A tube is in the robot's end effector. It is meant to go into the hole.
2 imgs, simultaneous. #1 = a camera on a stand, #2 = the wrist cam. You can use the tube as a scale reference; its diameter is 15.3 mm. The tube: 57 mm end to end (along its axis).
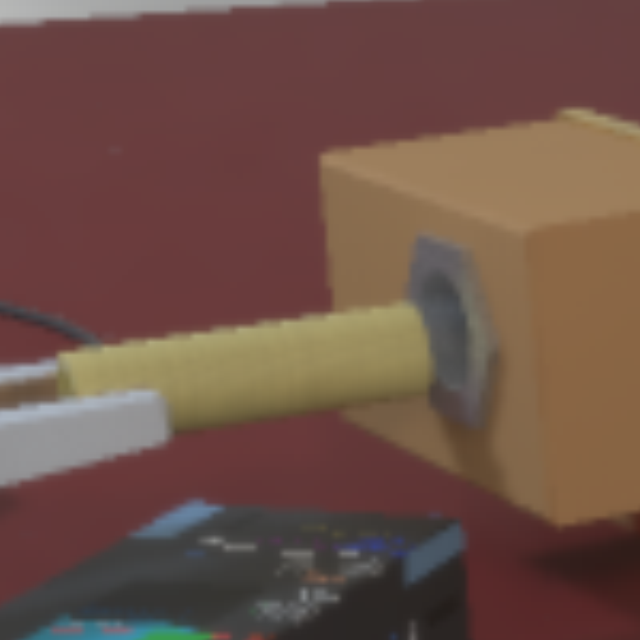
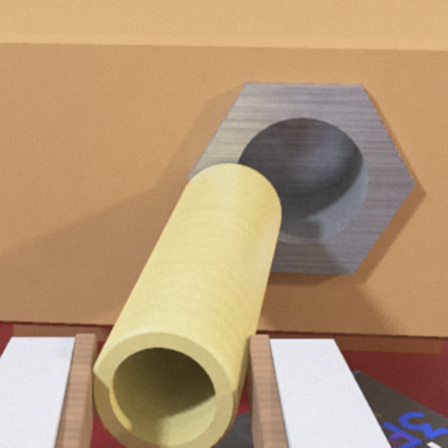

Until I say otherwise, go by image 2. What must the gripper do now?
Swing the tube's rear end 6 degrees right, pivoting on its tip. Shift the tube 11 mm right and 4 mm closer to the camera. Then push it straight in.
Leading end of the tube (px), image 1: [416, 350]
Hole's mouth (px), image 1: [445, 331]
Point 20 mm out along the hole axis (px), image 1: [328, 351]
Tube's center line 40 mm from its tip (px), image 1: [174, 385]
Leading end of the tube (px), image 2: [230, 212]
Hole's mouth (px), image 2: [300, 181]
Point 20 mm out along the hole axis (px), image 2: [307, 228]
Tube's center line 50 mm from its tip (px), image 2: [174, 365]
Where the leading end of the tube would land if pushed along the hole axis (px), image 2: [230, 210]
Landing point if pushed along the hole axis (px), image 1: [421, 349]
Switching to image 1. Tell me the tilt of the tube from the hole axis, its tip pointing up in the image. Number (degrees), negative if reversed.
-1
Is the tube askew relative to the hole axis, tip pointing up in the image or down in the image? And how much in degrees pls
Down, 1 degree
